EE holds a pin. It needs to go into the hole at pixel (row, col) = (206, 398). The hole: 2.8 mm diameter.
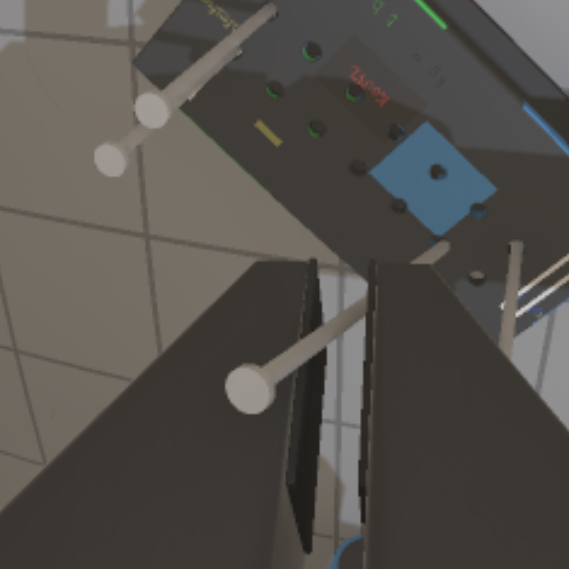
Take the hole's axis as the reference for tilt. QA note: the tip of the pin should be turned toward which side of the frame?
Left
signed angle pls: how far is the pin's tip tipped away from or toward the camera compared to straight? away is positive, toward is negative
+15°
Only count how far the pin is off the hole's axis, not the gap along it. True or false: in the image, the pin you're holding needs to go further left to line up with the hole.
True
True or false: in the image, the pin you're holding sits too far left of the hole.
False
